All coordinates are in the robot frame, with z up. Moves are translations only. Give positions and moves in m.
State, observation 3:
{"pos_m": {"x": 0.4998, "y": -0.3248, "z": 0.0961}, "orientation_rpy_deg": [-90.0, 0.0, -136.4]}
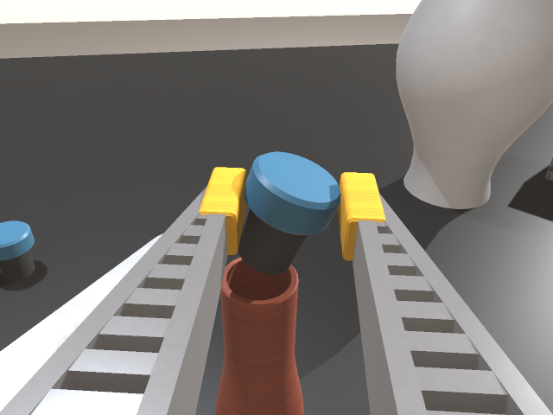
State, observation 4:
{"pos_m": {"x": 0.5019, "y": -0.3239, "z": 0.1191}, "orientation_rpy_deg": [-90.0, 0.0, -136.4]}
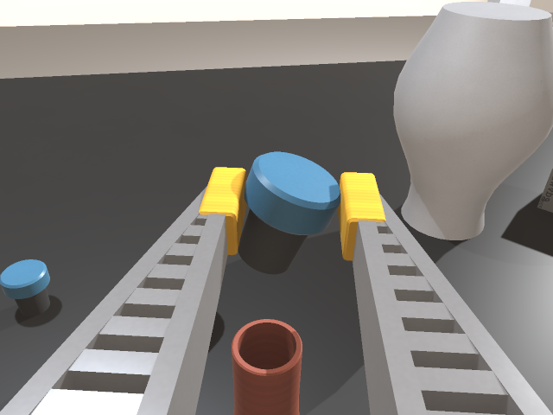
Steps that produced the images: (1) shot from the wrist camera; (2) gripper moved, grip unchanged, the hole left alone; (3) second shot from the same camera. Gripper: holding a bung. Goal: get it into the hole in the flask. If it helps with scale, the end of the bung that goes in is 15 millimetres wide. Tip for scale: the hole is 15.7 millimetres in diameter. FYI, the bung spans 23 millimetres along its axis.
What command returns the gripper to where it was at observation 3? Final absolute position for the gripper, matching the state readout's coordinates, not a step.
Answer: {"x": 0.4998, "y": -0.3248, "z": 0.0961}
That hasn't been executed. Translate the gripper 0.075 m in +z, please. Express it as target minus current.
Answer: {"x": 0.0000, "y": 0.0000, "z": 0.0750}
